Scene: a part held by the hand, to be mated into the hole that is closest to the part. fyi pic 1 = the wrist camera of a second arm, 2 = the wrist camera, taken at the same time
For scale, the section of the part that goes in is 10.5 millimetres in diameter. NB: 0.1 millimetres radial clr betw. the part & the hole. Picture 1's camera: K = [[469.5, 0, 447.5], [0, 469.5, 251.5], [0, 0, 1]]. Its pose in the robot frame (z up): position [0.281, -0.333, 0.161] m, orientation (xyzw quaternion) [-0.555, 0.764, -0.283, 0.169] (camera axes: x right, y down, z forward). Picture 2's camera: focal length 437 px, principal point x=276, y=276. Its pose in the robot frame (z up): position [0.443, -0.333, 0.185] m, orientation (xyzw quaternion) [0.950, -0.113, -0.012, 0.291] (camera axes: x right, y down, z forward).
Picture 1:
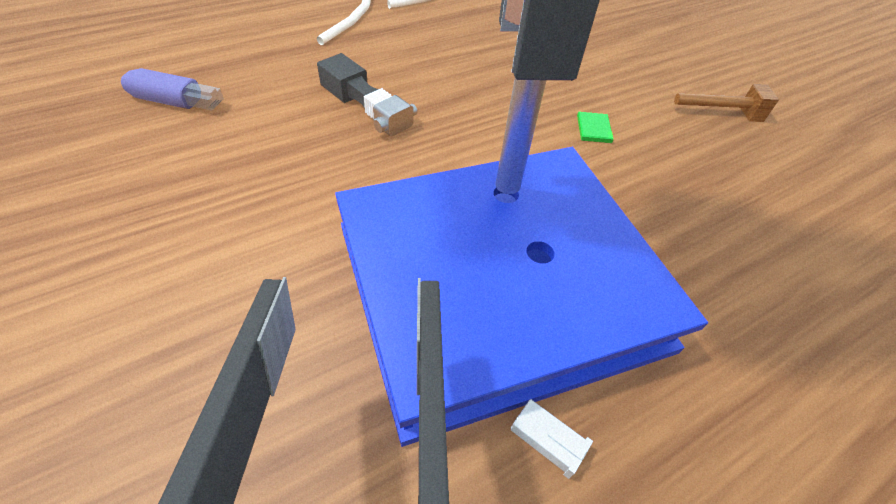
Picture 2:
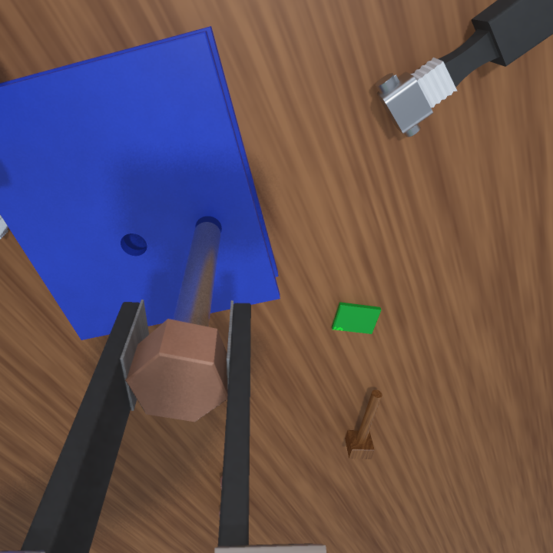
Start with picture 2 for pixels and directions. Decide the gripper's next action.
It's lined up and straight, so push it straight in.
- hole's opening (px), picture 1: x=506, y=193
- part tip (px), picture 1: x=508, y=185
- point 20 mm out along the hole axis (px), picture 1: x=514, y=156
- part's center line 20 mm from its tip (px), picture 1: x=516, y=146
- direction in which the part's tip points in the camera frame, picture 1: [-0.06, 0.62, 0.78]
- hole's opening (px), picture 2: x=208, y=227
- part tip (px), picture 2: x=207, y=233
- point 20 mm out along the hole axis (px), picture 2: x=203, y=252
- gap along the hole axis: 5 mm
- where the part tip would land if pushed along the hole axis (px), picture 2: x=208, y=227
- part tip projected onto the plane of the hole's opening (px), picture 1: x=506, y=193
